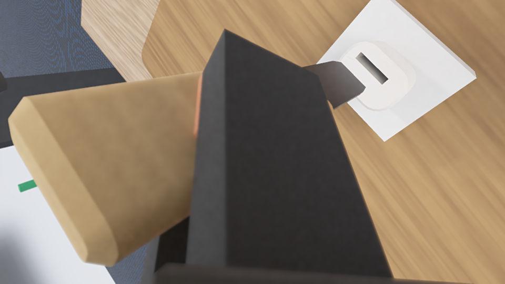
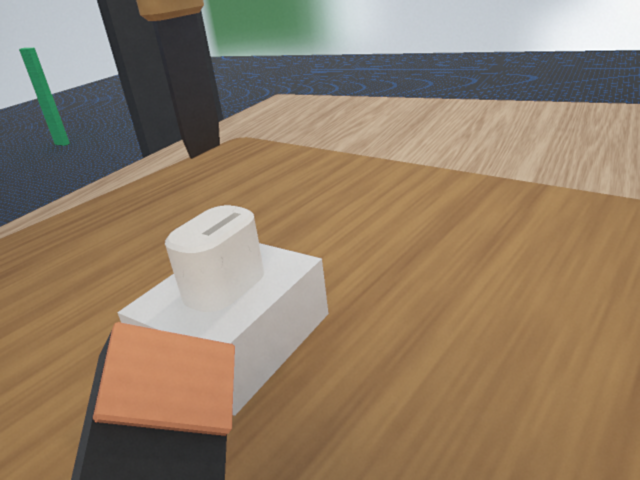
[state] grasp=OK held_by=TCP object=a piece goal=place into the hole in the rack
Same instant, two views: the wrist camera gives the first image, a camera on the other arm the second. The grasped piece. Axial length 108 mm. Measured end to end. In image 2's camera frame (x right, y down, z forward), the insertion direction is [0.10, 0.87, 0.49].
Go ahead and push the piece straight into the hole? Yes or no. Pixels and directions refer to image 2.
Yes. It's lined up and straight, so slide it straight in.
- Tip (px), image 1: [352, 75]
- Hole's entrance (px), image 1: [371, 68]
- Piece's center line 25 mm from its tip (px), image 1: [329, 83]
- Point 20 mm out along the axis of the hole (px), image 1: [359, 72]
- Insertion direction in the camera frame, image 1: [0.60, -0.31, 0.74]
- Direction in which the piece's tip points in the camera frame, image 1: [0.60, -0.31, 0.74]
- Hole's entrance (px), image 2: [221, 223]
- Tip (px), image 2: [205, 151]
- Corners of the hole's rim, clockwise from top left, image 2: [201, 233], [234, 212], [241, 213], [208, 235]
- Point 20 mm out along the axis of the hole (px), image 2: [211, 176]
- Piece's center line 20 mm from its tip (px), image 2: [193, 96]
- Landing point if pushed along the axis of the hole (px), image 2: [221, 223]
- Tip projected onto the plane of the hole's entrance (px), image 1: [371, 68]

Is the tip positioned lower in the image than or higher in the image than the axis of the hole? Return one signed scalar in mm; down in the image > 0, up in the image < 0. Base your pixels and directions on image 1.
0.0
